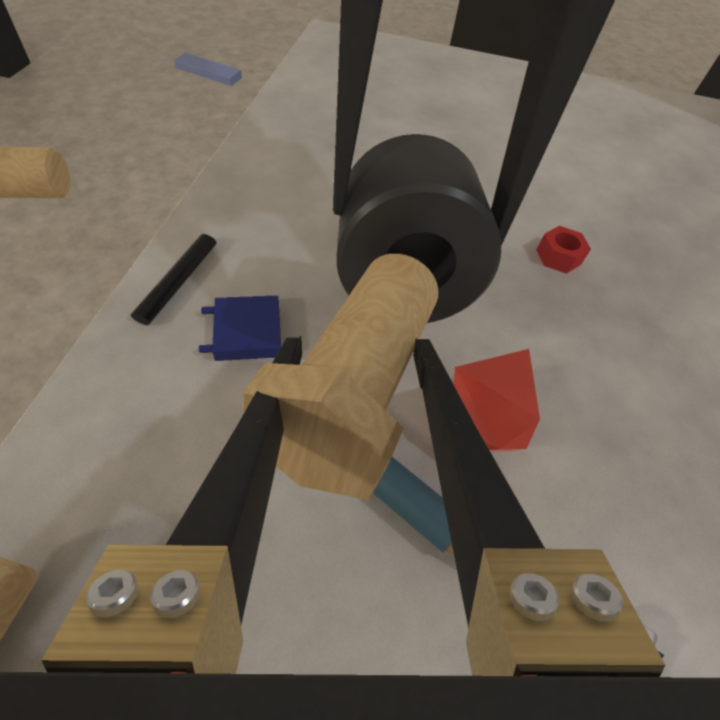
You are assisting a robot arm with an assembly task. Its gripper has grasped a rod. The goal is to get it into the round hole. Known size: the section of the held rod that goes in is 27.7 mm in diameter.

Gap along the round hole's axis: 13.7 mm
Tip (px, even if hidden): [402, 284]
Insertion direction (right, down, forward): [0.01, -0.71, 0.71]
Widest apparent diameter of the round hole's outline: 73 px
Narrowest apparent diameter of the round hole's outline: 61 px
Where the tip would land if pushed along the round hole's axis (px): [400, 263]
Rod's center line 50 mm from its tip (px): [349, 378]

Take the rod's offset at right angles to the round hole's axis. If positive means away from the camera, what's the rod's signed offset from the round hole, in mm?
-1.9 mm

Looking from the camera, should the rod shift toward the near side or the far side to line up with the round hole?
Far side
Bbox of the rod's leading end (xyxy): [372, 256, 434, 310]
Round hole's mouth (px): [419, 264]
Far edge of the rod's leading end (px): [405, 310]

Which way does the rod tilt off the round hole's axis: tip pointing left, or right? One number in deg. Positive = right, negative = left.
21.2

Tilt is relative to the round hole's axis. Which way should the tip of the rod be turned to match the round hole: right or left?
Left

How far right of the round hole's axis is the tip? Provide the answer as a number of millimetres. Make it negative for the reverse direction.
-7.2

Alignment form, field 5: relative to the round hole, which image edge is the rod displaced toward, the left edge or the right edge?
Left edge
